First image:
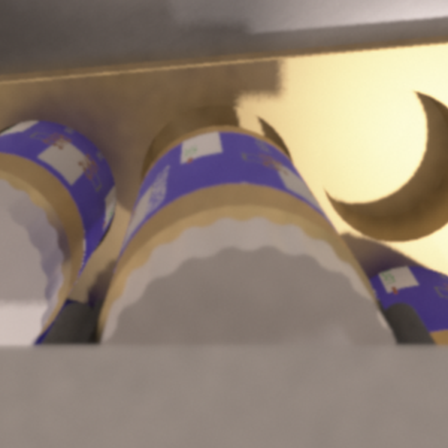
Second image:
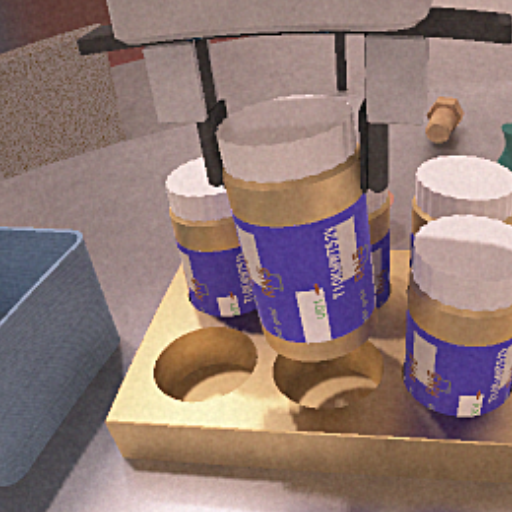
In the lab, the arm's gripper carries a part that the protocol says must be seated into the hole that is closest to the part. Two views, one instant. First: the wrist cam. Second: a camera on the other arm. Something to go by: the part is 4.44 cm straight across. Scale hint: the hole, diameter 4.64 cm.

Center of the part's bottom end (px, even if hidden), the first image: (222, 207)
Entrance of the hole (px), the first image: (218, 182)
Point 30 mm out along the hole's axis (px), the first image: (214, 215)
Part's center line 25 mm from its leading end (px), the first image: (226, 241)
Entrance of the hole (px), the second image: (328, 366)
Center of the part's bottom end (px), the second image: (320, 325)
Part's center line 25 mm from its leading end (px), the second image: (311, 273)
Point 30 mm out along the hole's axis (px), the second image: (323, 310)
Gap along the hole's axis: 22.1 mm
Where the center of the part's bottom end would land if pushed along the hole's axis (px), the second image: (324, 365)
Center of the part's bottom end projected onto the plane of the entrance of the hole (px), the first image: (223, 184)
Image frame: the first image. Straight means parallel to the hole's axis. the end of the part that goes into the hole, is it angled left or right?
left
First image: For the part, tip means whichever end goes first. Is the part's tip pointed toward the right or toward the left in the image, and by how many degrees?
Toward the left, 4°
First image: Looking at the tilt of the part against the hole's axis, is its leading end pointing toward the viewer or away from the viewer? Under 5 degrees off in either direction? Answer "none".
none
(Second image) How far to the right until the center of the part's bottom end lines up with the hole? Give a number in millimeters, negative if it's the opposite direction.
1.4
